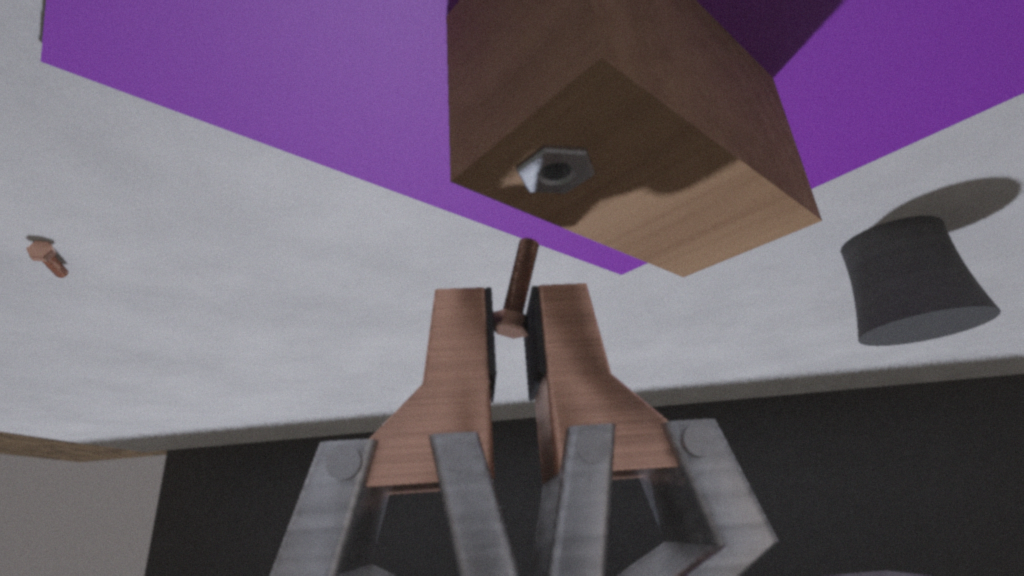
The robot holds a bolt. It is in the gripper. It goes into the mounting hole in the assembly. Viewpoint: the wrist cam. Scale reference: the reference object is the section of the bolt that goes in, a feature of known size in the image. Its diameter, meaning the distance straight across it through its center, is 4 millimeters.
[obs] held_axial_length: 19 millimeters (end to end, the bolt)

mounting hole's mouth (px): [556, 174]
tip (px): [529, 242]
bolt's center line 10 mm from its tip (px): [518, 289]
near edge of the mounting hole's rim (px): [555, 164]
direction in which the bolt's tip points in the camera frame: [0.22, -0.88, 0.42]
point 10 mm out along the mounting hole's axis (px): [562, 228]
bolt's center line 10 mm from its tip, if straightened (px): [533, 290]
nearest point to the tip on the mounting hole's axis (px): [557, 184]
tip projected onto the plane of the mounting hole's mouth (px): [528, 233]

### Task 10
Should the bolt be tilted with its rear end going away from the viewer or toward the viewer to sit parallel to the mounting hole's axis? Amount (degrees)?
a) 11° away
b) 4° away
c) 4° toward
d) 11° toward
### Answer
b

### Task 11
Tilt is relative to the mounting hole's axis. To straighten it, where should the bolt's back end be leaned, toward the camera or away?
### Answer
It should be leaned away from the camera.

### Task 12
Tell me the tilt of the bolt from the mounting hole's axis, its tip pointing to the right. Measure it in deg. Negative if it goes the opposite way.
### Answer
16

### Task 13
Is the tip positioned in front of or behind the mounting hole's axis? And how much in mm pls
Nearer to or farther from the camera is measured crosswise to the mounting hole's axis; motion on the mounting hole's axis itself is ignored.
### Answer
behind, 18.4 mm
